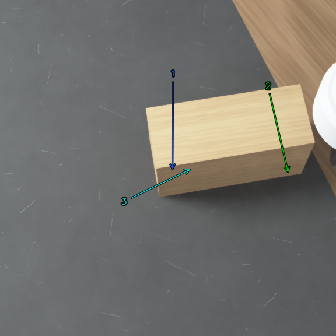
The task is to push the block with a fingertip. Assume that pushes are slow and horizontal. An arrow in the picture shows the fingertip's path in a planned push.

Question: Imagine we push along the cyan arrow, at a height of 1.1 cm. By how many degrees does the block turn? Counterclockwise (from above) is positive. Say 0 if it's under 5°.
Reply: 0
